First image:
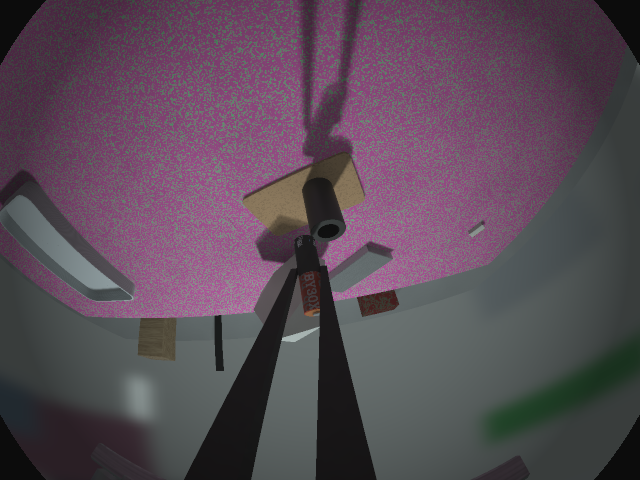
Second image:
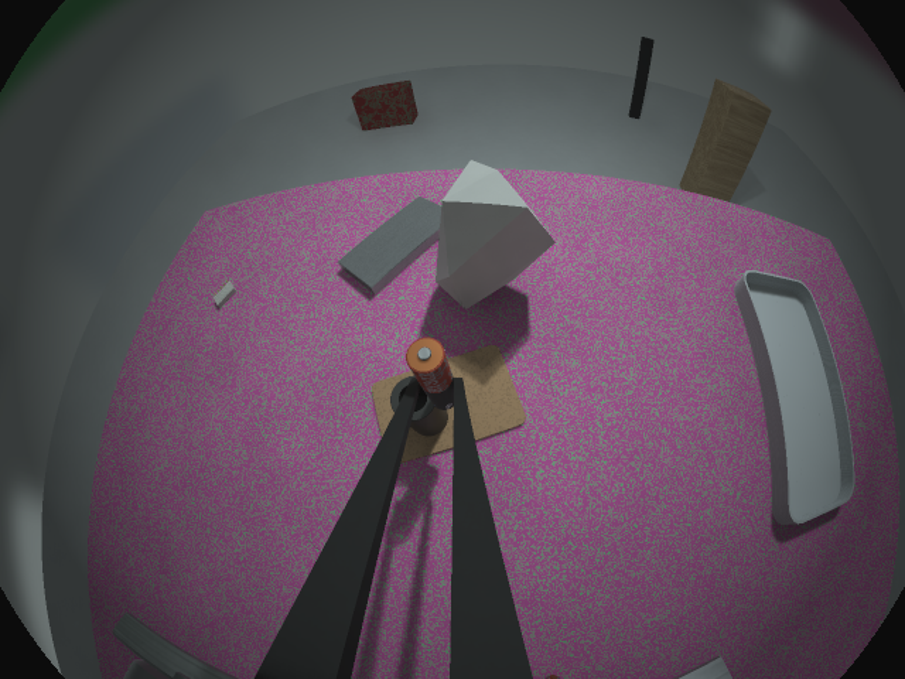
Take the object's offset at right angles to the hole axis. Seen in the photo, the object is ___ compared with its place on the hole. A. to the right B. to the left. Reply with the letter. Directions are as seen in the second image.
A
